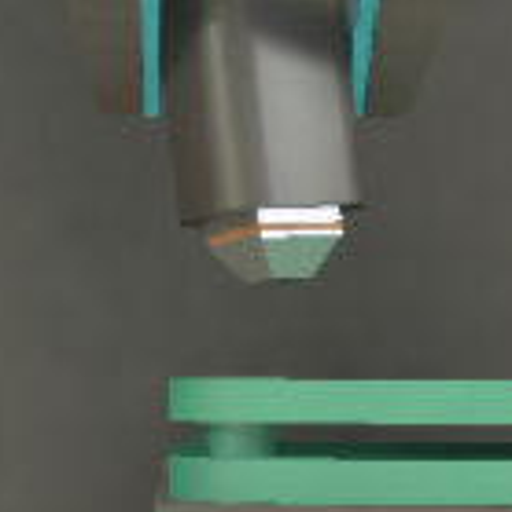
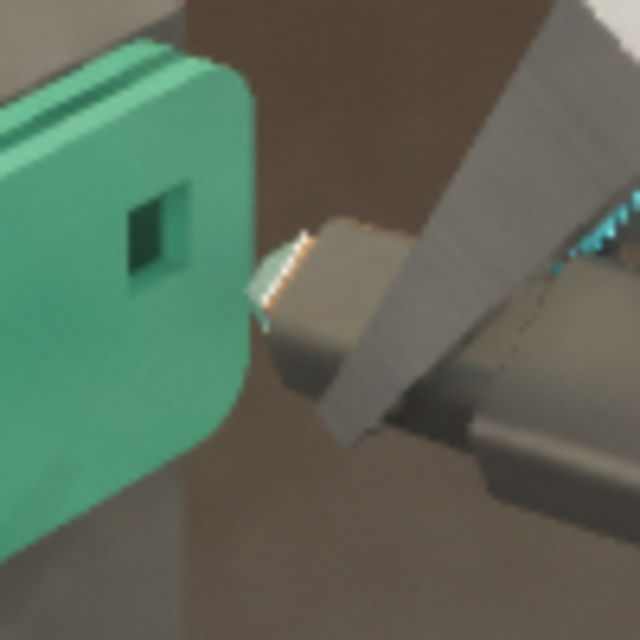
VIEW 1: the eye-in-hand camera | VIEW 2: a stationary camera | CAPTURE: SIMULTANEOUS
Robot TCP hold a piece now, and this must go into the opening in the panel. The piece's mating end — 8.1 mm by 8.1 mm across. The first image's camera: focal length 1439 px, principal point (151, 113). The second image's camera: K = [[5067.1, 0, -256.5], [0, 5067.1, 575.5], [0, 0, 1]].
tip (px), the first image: (279, 280)
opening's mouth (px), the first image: (334, 381)
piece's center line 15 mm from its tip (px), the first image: (259, 108)
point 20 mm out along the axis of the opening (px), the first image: (329, 137)
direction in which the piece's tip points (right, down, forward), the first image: [0.09, 0.97, -0.21]
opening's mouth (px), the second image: (158, 239)
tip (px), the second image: (261, 287)
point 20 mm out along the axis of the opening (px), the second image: (339, 306)
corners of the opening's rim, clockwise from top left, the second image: (126, 212), (190, 177), (189, 265), (126, 301)
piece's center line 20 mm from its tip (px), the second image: (459, 349)
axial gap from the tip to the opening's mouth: 8 mm
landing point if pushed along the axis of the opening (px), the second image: (187, 259)
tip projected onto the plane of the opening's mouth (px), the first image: (280, 381)
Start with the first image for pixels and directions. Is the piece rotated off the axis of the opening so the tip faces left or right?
right
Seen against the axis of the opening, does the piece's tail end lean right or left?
left
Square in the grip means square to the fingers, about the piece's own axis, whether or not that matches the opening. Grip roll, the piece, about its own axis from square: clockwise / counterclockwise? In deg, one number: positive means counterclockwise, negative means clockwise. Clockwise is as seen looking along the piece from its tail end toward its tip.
30
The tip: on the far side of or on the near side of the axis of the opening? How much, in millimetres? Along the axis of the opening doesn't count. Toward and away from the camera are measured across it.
3 mm to the far side
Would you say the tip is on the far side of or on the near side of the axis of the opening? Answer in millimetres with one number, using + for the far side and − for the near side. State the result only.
3
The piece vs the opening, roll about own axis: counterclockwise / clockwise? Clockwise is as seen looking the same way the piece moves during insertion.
counterclockwise
